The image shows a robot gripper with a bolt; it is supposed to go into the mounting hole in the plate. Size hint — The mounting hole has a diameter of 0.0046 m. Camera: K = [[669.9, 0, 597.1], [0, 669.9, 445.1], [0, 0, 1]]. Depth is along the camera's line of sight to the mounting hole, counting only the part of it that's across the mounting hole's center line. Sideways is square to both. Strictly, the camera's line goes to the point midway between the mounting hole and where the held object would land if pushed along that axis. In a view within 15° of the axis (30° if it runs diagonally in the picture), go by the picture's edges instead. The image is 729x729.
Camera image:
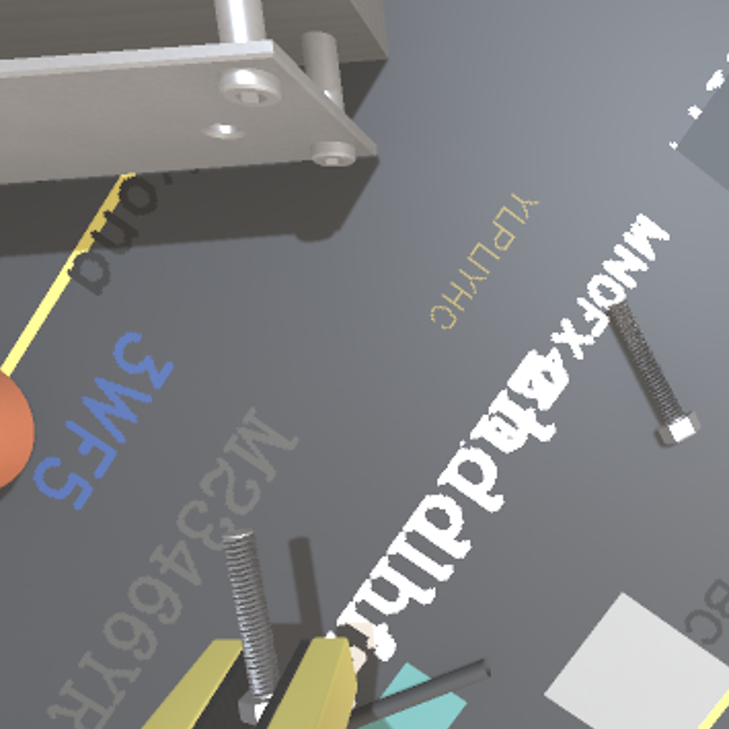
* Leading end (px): (238, 532)
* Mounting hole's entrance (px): (223, 131)
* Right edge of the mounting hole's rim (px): (241, 133)
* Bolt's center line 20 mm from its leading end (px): (262, 671)
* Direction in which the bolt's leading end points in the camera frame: [-0.09, -0.98, -0.16]
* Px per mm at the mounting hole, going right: 8.0
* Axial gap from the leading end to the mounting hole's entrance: 55.2 mm
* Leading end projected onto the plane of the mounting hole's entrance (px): (169, 93)
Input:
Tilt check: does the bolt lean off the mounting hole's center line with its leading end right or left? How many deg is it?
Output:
Left, 1°
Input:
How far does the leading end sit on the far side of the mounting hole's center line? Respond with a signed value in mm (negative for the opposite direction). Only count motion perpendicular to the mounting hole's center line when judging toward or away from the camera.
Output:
-12.9
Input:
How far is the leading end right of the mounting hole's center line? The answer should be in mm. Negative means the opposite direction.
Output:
-5.7
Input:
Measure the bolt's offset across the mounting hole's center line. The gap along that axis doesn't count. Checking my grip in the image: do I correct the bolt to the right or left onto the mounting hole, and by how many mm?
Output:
Right, 5.7 mm
